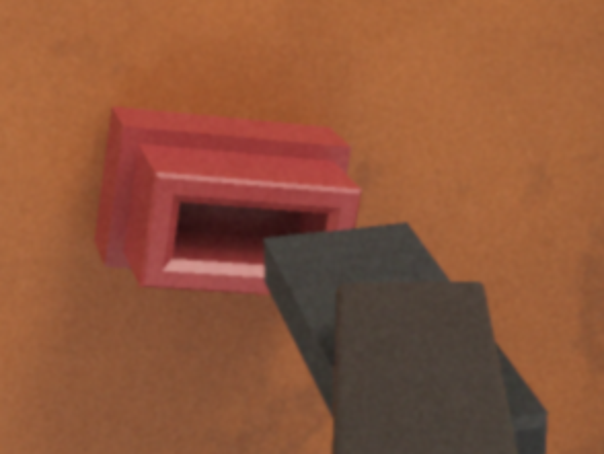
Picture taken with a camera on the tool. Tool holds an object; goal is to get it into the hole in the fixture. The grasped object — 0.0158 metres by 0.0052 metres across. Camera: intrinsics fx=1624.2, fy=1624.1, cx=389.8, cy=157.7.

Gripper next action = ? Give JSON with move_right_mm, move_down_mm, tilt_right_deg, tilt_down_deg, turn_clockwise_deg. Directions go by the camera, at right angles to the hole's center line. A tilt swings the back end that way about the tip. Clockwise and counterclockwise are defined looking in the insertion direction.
{"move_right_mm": -6.3, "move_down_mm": 2.1, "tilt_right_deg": 1, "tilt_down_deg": -6, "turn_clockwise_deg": 11}

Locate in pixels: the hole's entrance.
(253, 238)

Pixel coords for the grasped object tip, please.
(334, 248)

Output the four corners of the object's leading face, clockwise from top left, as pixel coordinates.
(269, 241), (397, 226), (397, 255), (270, 271)

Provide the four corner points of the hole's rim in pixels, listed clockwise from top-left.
(181, 204), (331, 216), (321, 272), (173, 262)

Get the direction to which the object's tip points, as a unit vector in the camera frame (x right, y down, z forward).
[-0.28, -0.36, 0.89]

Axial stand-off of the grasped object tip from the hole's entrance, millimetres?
12 mm

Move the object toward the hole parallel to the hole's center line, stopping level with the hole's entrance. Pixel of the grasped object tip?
(306, 216)
